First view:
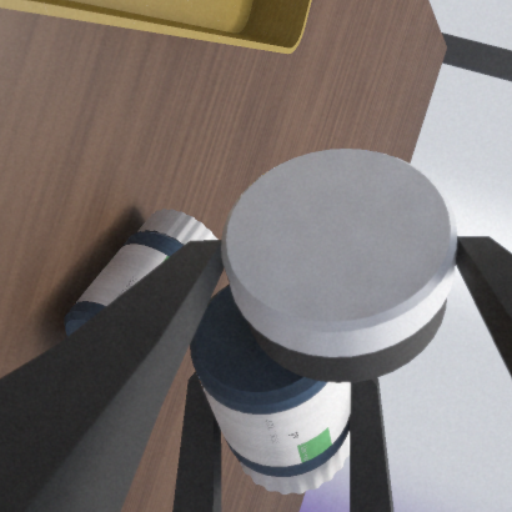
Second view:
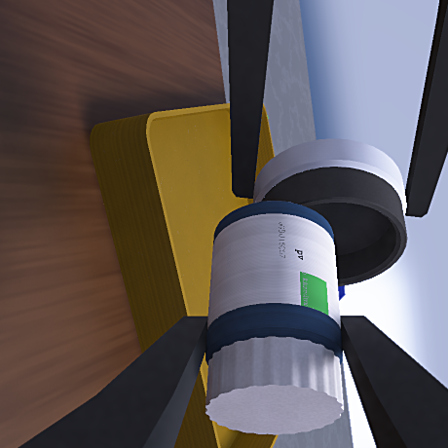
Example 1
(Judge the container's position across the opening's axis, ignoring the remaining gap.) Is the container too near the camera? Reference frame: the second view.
Yes
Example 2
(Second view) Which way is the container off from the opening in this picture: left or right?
left
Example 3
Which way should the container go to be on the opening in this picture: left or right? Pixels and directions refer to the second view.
right
